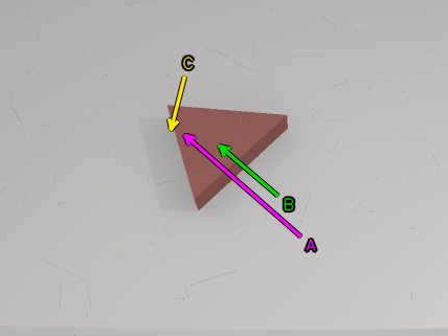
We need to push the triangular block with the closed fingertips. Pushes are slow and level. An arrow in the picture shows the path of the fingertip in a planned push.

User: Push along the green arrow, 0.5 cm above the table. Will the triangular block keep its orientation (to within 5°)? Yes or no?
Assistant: Yes
